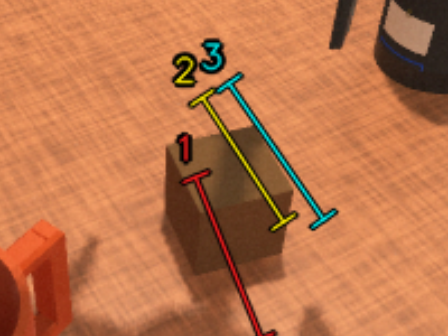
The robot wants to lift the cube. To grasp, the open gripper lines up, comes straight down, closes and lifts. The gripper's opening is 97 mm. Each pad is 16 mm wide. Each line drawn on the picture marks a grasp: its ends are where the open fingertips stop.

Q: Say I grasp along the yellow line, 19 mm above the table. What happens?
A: A finger hits the cube on the way in.
